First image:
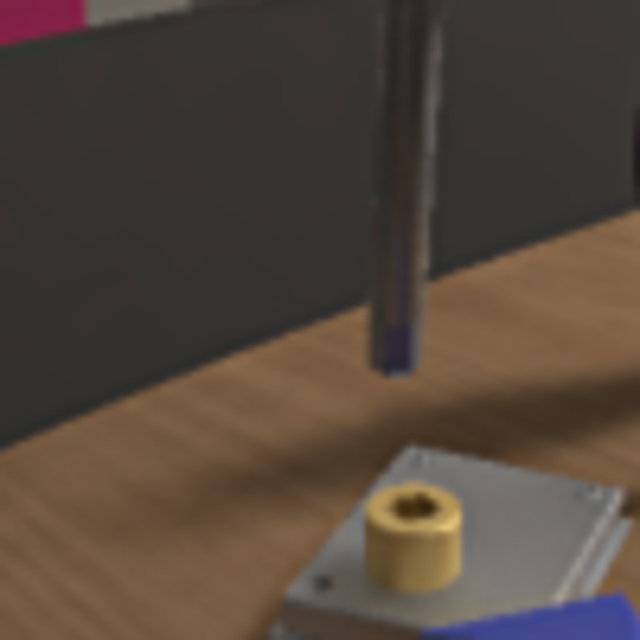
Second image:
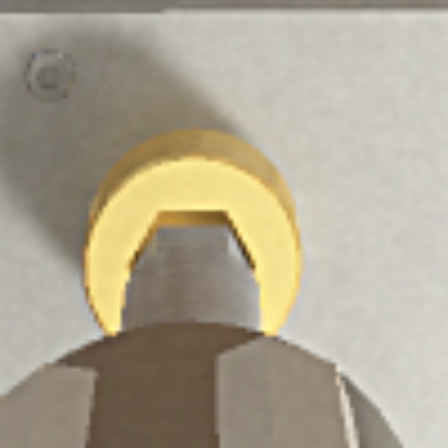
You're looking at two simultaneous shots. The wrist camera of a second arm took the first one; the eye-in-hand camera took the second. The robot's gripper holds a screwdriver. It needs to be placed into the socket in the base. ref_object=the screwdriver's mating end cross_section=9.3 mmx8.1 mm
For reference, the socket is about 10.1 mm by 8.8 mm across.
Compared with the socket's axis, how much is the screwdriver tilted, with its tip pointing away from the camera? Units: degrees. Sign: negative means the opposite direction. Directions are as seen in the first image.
0
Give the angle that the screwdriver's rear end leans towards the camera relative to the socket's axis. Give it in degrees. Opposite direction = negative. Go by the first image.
0
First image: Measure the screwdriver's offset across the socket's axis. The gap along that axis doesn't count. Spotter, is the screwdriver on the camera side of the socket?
No
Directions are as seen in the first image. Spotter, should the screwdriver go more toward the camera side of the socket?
Yes
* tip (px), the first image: (395, 368)
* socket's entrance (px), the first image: (413, 507)
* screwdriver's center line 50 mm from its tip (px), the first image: (408, 80)
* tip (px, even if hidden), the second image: (191, 282)
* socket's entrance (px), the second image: (191, 266)
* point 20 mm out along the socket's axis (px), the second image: (190, 322)
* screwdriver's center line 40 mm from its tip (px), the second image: (188, 423)
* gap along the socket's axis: 26 mm
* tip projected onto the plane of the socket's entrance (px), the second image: (193, 212)
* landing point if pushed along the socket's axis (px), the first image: (392, 502)
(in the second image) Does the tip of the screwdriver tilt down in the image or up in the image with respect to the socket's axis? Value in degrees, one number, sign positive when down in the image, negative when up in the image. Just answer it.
0
